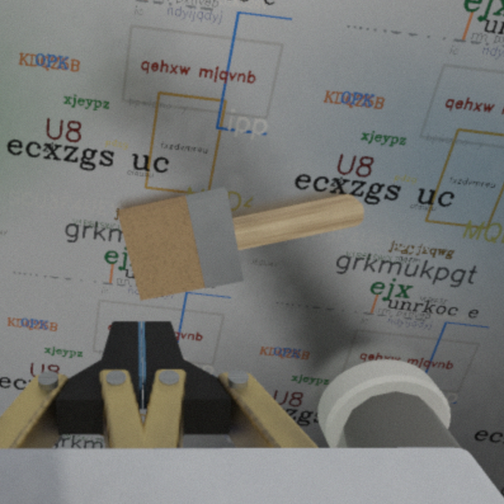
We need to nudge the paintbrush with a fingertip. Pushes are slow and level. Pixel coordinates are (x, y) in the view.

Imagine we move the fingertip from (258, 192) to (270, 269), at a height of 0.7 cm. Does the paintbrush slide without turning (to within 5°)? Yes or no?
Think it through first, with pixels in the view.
In the view, it goes mostly down.
The center of mass is at (216, 238).
The push's line passes right of the center of mass.
Pushing down, right of the center of mass, turns it clockwise.
Answer: No
